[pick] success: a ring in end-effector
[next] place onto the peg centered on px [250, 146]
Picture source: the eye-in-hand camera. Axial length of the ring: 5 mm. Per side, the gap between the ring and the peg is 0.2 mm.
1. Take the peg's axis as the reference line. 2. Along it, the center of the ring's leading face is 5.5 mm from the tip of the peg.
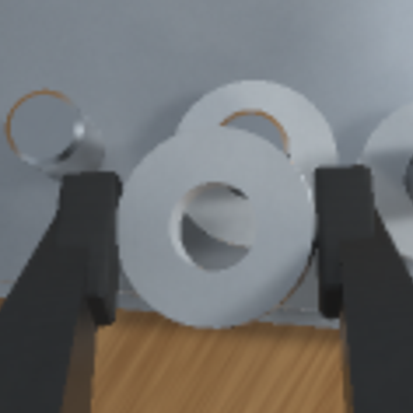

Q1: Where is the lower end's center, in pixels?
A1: [221, 229]
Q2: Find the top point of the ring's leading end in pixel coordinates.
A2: [222, 133]
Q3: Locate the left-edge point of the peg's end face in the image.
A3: [217, 146]
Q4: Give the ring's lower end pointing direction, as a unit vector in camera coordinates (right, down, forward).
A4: [0.13, 0.09, 0.99]
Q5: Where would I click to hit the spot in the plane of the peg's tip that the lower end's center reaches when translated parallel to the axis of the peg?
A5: [224, 233]
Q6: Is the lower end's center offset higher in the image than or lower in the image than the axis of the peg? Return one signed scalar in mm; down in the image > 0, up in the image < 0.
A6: 12
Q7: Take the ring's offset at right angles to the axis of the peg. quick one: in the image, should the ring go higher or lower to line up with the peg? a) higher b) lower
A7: a
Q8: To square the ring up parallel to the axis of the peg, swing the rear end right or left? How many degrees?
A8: right, 9 degrees
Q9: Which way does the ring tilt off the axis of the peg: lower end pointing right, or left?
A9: right
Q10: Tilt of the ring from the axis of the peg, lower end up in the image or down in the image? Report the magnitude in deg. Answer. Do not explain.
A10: up, 1 degree
